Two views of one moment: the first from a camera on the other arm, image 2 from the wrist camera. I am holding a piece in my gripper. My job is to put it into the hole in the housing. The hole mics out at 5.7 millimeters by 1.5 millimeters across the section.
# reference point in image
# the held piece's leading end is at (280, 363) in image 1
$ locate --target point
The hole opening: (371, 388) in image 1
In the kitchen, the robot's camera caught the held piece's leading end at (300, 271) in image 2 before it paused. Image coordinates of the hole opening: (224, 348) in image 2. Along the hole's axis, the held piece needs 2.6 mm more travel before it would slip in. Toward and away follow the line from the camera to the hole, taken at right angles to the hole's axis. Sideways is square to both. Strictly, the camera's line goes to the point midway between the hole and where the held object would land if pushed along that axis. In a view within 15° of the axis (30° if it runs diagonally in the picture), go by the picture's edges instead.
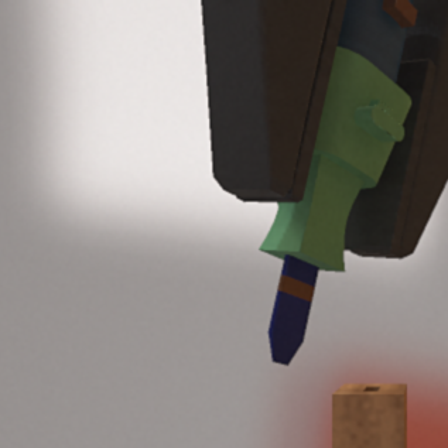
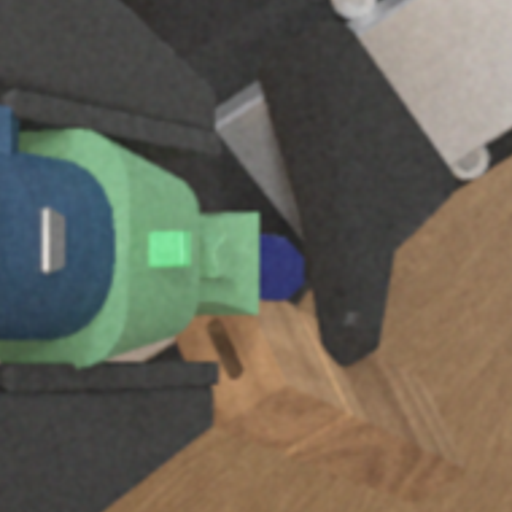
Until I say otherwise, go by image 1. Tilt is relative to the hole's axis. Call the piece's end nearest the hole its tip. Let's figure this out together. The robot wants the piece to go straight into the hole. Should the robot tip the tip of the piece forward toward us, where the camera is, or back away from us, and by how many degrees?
Back away from us, 7 degrees.

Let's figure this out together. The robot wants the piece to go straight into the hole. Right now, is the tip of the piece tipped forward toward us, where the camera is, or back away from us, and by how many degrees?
Forward toward us, 7 degrees.

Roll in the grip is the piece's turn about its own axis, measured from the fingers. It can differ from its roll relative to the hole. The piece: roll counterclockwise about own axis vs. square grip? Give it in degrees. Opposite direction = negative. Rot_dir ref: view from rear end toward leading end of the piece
0

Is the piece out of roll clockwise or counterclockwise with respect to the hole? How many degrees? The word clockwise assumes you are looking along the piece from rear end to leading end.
clockwise, 33°

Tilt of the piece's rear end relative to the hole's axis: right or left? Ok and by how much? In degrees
right, 12°

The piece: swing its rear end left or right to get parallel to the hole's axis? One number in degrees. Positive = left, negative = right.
+12

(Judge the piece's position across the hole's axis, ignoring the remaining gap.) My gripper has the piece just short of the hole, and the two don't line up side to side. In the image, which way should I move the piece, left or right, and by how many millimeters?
Right, 9.2 mm

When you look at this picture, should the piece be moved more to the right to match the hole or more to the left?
right

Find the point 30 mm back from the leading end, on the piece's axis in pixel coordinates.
(341, 82)

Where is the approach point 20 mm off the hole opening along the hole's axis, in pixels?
(371, 190)

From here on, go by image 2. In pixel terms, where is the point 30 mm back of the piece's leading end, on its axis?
(48, 249)

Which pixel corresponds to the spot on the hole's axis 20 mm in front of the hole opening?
(88, 283)

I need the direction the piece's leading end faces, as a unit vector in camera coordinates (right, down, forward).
[0.38, 0.02, 0.92]

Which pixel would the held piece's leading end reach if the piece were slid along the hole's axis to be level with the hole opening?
(314, 279)

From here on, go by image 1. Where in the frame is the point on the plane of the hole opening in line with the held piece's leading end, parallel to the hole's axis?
(280, 389)

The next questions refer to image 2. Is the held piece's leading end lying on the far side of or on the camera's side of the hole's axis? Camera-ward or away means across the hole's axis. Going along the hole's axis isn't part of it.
camera's side

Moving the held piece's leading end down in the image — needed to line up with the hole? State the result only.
yes

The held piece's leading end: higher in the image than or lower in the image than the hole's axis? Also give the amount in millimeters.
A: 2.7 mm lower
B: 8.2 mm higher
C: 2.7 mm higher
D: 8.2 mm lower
B
